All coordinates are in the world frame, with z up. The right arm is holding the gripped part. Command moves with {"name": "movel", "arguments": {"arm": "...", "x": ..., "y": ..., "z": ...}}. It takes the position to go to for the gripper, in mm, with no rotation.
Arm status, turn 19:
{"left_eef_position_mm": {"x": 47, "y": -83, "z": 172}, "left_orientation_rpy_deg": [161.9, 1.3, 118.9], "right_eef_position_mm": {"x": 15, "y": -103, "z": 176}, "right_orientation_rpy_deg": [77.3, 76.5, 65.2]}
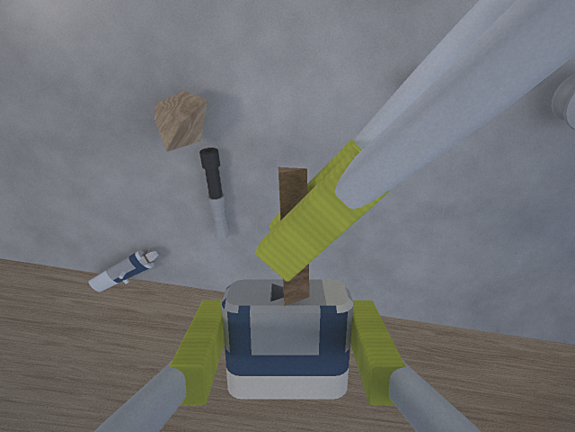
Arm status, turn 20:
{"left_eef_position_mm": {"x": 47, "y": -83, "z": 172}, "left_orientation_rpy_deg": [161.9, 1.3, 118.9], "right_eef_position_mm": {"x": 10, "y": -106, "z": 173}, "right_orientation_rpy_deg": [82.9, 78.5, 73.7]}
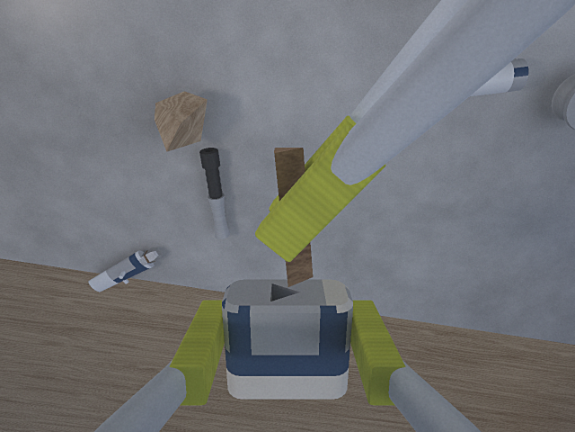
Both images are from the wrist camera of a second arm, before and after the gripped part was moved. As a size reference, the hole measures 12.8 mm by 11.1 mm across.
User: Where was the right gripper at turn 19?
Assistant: {"x": 15, "y": -103, "z": 176}

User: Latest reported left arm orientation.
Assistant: [161.9, 1.3, 118.9]
